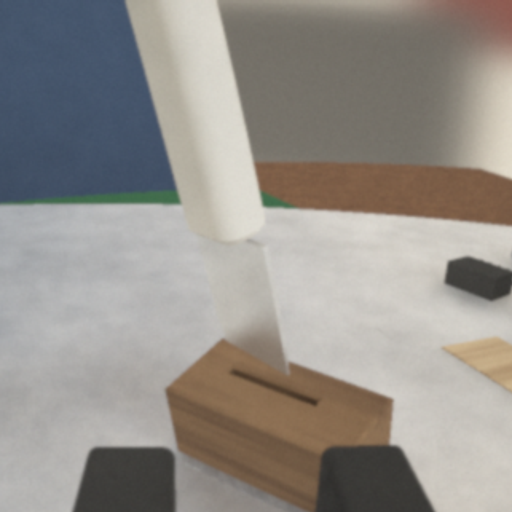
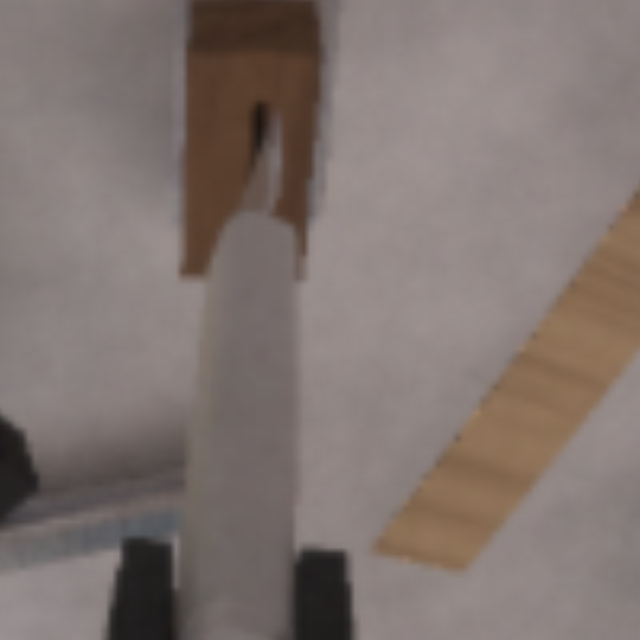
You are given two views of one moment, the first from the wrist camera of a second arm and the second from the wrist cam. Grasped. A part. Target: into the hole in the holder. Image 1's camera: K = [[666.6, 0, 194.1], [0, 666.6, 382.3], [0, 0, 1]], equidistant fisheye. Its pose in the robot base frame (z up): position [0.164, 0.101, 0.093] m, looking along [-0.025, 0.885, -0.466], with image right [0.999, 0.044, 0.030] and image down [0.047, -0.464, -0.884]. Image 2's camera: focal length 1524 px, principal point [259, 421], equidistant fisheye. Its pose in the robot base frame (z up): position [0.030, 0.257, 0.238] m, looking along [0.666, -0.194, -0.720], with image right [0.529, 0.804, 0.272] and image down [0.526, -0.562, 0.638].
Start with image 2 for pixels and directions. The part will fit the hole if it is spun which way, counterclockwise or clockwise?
counterclockwise
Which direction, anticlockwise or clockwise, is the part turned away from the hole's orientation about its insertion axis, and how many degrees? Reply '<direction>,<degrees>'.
clockwise,15
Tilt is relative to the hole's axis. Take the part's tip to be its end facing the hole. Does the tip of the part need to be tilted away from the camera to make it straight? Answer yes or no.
no
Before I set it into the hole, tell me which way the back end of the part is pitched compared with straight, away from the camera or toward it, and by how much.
Toward the camera by 5°
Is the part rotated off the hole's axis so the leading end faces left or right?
Right
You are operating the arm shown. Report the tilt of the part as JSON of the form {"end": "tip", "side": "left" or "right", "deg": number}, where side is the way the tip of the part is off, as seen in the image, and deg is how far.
{"end": "tip", "side": "right", "deg": 2}
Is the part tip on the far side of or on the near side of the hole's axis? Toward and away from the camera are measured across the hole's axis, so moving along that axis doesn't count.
Near side
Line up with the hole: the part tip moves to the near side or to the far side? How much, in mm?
3 mm to the far side
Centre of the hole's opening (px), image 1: [272, 384]
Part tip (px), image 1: [256, 356]
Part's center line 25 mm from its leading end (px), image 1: [233, 256]
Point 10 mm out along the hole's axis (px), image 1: [269, 348]
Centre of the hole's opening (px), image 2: [257, 161]
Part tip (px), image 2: [256, 165]
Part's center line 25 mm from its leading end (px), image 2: [252, 236]
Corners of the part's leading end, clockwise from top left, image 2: [274, 111], [278, 112], [239, 216], [236, 215]
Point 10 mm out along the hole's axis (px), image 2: [258, 192]
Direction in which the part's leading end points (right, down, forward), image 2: [0.02, -0.58, 0.82]
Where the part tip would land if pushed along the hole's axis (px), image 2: [256, 144]
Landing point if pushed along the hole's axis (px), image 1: [258, 380]
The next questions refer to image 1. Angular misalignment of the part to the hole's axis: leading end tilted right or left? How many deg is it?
6° right
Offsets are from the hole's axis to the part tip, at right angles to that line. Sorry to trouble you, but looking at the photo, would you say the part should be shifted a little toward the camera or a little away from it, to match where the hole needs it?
toward
